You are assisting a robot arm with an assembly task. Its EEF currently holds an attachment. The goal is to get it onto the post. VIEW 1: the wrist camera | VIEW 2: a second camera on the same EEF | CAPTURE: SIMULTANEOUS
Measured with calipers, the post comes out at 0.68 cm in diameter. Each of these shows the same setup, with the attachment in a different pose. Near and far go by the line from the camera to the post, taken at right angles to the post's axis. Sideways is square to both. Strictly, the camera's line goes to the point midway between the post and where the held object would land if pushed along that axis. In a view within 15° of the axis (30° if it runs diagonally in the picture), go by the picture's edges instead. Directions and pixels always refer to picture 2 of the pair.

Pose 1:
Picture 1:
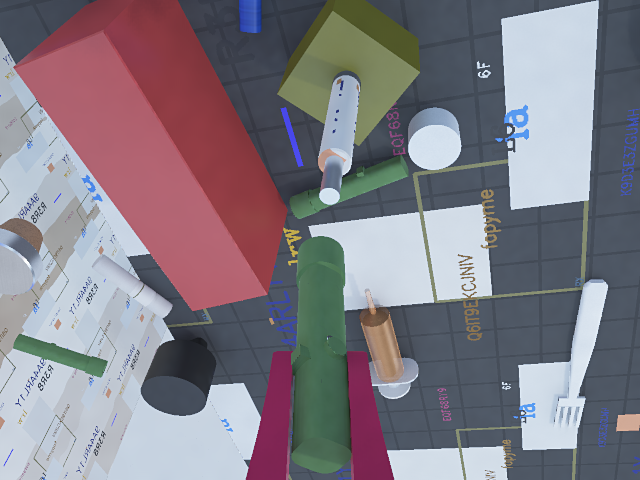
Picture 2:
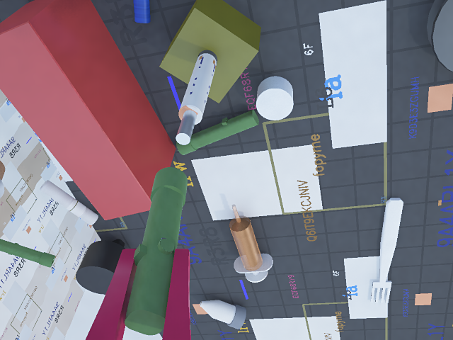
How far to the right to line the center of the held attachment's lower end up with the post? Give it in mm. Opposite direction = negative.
-0.4
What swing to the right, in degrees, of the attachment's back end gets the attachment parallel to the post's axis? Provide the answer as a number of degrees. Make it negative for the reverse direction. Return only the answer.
-4
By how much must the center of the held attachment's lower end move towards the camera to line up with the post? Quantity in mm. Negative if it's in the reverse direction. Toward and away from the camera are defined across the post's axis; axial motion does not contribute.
+1.3
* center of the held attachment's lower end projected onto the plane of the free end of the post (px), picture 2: (183, 141)

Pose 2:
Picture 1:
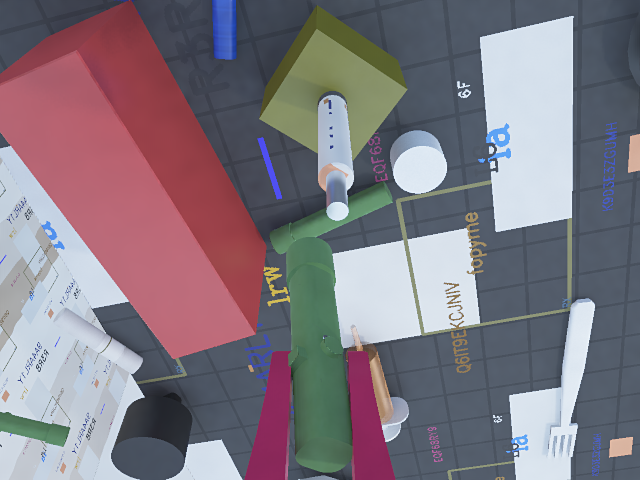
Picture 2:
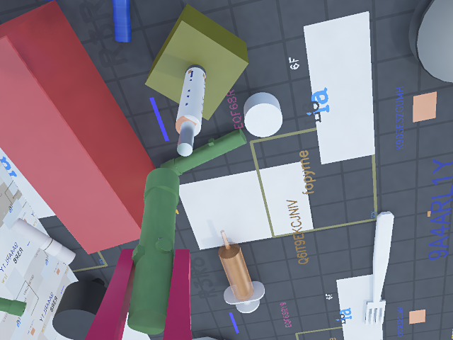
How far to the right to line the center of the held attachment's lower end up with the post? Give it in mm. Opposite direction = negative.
+6.8
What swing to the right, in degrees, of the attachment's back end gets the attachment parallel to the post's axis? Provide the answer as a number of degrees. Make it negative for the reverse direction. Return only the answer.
-3
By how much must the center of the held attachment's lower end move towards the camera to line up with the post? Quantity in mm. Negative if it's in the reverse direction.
+9.5
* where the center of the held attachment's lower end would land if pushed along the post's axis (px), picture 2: (166, 164)

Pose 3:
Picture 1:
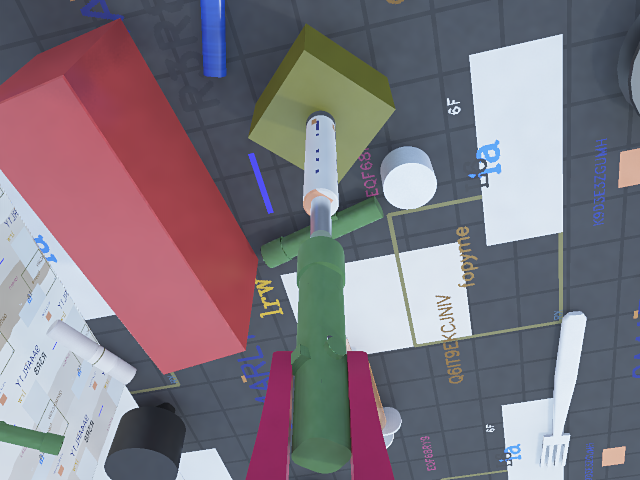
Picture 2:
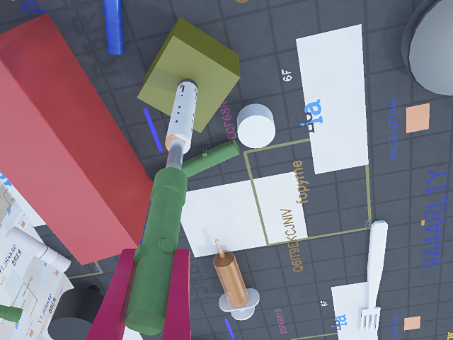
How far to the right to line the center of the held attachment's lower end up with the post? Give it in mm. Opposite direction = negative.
0.0
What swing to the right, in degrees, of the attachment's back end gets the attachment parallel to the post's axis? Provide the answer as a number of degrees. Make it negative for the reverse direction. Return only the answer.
0
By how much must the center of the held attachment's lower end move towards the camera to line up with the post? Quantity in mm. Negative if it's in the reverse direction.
0.0
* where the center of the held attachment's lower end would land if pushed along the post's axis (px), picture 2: (173, 169)

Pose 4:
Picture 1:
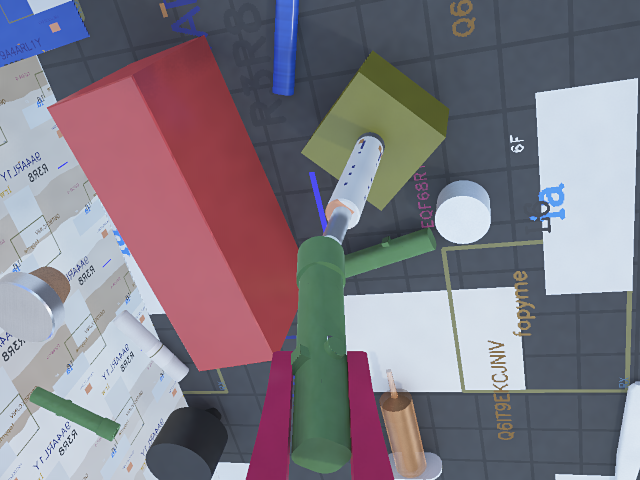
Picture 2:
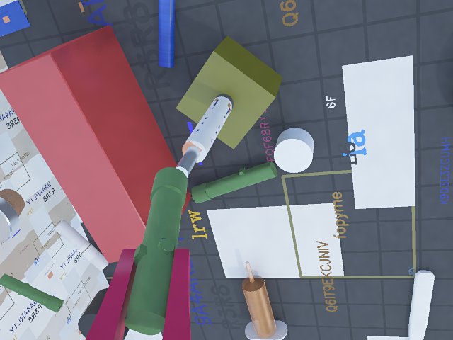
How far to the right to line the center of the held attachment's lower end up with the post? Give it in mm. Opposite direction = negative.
+1.9
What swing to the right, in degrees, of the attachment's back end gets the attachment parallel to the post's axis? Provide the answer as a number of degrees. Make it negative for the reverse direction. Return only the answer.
-13
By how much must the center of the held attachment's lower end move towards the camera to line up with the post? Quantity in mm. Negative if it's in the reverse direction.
-2.3
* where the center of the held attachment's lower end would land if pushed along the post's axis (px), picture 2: (179, 167)

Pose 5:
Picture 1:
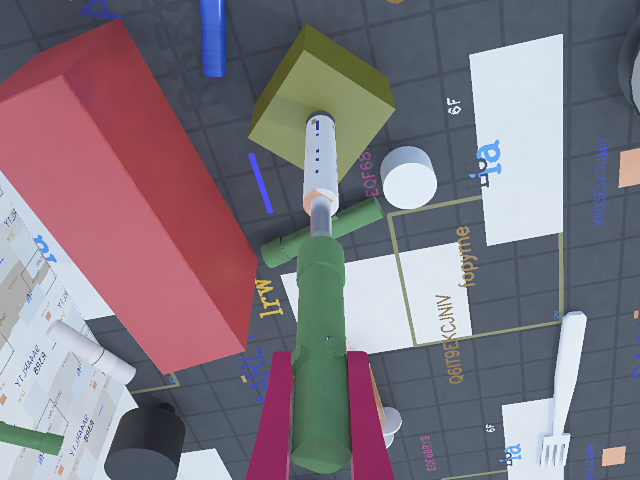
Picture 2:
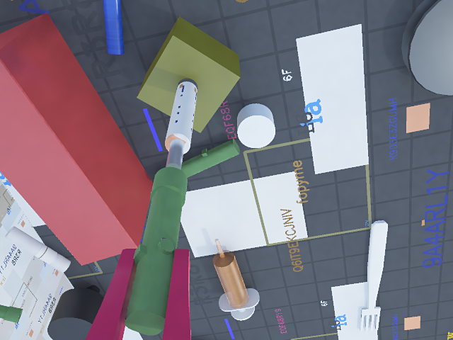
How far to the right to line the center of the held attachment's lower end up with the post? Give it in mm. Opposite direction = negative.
0.0
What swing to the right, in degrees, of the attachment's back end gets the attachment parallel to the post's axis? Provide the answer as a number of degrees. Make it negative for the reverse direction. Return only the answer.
0
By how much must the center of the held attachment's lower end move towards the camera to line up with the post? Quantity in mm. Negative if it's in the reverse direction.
+0.1
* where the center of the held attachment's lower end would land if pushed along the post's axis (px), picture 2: (173, 169)
